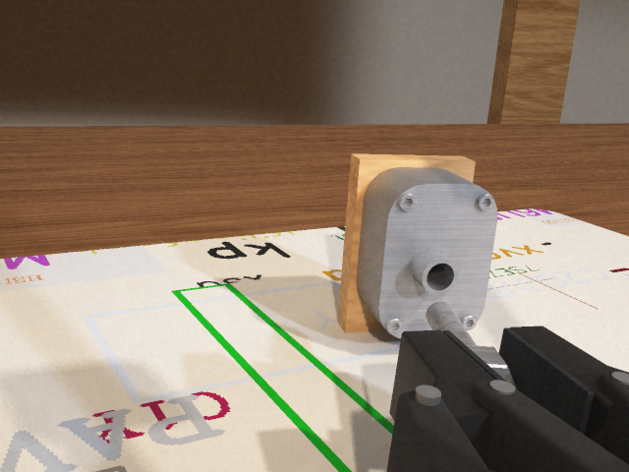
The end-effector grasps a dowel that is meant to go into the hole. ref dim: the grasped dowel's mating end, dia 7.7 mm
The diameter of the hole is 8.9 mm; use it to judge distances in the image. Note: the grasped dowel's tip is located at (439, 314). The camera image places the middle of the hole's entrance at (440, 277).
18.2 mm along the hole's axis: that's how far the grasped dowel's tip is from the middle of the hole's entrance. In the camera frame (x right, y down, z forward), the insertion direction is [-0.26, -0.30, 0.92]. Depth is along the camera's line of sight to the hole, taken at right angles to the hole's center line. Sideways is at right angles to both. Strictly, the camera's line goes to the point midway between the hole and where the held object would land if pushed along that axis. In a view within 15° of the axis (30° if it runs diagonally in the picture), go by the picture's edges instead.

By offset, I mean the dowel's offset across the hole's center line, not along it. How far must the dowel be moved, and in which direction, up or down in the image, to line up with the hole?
8.2 mm up
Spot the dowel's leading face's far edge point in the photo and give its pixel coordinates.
(448, 323)
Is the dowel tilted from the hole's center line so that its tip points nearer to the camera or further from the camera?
further
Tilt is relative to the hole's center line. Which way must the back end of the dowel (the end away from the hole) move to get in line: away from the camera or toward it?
Away from the camera
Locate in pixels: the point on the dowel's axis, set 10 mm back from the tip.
(448, 328)
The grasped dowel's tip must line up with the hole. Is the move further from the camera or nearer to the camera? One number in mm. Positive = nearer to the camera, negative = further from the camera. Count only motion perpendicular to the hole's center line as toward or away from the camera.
-3.4
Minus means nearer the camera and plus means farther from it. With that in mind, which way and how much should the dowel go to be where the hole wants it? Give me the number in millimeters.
+3.4 mm
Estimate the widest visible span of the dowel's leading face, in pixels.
28 px
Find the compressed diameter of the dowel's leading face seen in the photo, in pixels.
25 px
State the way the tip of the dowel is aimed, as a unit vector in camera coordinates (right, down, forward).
[-0.08, -0.28, 0.96]
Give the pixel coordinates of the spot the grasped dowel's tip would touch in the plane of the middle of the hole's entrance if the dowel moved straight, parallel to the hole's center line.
(414, 290)
